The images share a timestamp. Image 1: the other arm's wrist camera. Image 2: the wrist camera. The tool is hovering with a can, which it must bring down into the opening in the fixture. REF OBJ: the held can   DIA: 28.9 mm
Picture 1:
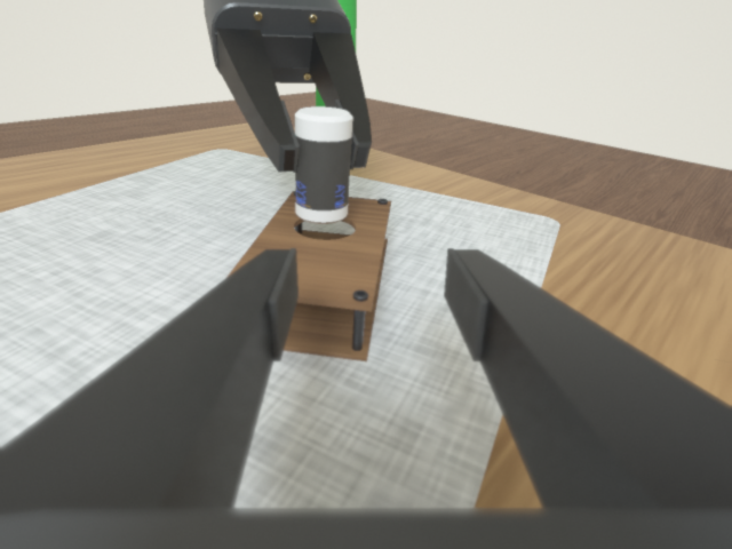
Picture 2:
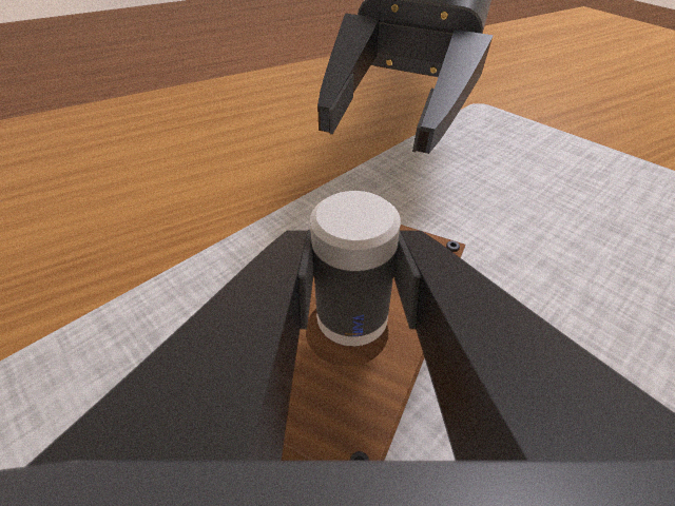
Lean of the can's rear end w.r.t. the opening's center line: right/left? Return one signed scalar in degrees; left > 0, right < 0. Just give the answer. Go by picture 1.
0

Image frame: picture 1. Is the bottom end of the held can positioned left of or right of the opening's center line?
left

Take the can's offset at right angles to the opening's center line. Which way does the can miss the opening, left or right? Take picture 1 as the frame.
left
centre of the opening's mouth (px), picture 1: (324, 226)
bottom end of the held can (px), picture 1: (321, 215)
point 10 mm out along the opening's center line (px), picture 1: (325, 210)
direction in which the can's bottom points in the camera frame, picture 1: [-0.06, 0.86, 0.50]
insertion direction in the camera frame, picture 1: [-0.05, 0.86, 0.50]
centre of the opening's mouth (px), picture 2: (347, 329)
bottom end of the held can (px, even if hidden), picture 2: (352, 318)
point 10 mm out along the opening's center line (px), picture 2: (347, 315)
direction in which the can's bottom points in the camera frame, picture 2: [0.01, 0.71, 0.70]
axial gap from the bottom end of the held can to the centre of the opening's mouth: 7 mm
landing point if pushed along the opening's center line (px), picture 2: (351, 328)
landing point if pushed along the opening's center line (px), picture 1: (321, 226)
